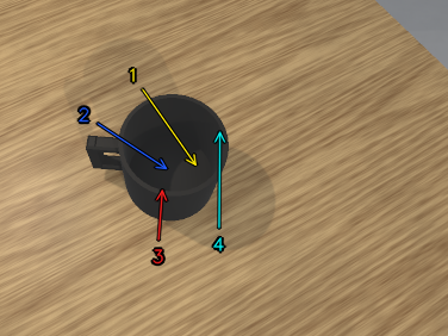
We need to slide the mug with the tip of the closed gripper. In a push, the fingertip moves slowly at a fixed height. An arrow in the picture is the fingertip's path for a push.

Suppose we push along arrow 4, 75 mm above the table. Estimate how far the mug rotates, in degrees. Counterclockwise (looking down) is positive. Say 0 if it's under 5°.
31
